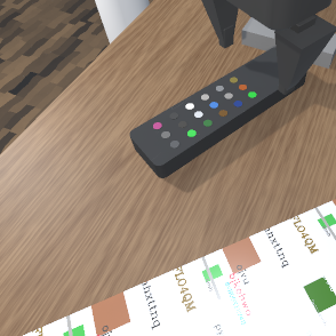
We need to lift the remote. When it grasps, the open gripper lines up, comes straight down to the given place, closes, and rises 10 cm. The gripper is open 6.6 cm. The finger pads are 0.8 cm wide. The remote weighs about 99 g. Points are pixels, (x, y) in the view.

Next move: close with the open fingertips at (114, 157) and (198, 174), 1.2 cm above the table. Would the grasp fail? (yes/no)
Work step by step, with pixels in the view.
Way in: clear.
The fingers overlap it by 0.5 cm from their tips.
They only catch its edge, so the first finger pushes it aside.
Answer: yes
